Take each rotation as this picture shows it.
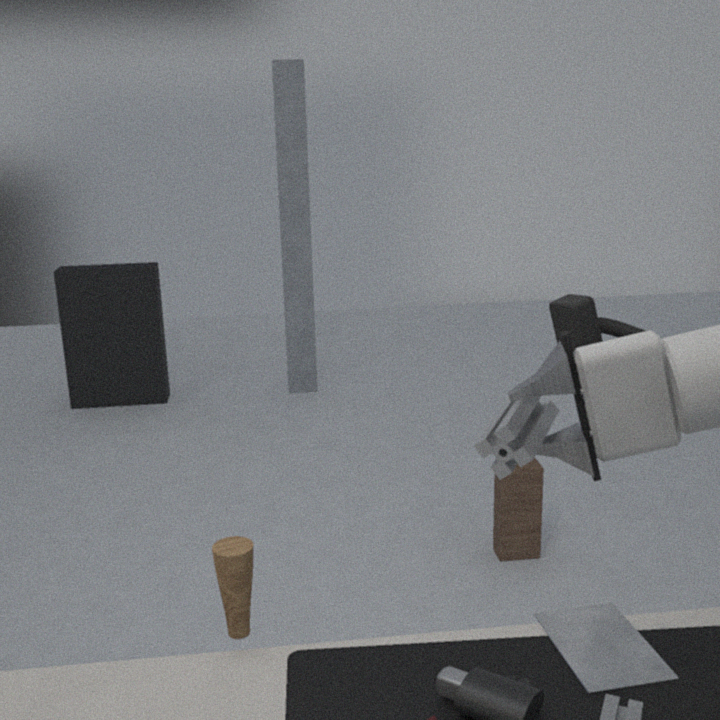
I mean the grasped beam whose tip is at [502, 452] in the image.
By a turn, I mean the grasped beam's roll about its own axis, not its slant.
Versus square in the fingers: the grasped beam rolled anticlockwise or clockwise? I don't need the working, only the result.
Anticlockwise
